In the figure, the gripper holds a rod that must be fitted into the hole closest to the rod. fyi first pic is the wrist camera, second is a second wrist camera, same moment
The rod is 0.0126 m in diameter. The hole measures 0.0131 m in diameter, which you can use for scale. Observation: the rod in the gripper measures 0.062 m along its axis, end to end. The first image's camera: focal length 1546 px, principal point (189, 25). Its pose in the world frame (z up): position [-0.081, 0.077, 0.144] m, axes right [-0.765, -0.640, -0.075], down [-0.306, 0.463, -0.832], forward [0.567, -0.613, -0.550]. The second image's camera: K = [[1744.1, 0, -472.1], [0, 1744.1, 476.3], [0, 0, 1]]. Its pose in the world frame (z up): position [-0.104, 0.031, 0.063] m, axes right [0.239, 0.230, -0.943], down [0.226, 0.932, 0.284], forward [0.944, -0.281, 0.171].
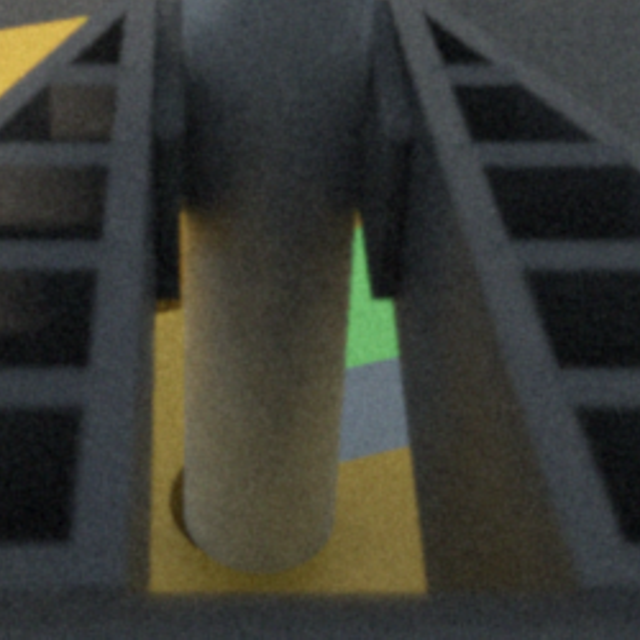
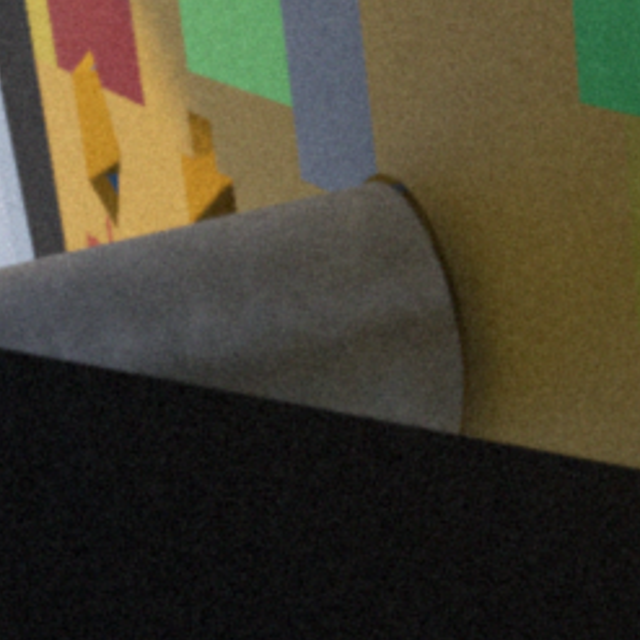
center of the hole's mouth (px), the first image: (245, 499)
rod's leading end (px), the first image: (259, 510)
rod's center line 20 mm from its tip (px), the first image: (265, 334)
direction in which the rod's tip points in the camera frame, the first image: [0.00, 0.85, 0.53]
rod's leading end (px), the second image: (399, 323)
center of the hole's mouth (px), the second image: (404, 316)
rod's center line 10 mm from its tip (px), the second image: (167, 374)
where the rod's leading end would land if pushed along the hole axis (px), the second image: (424, 318)
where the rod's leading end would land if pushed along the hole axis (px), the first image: (259, 519)

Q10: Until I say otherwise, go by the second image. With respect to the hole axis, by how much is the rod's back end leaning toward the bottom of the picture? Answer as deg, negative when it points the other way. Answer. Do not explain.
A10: 0

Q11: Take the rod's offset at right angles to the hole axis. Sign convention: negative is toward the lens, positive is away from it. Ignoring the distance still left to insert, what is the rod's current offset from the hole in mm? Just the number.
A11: -2

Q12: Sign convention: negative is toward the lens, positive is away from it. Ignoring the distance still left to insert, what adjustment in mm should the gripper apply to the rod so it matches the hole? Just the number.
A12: 2

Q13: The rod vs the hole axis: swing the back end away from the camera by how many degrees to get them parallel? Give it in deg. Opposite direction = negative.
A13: 0

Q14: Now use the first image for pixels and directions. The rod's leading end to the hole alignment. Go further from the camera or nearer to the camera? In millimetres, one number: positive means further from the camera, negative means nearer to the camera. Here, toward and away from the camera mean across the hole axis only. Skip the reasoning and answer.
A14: 2

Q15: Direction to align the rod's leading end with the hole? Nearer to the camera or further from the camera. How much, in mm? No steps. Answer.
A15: further, 2 mm

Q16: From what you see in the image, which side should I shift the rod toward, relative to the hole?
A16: The left

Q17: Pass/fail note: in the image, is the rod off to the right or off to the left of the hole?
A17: Off to the right
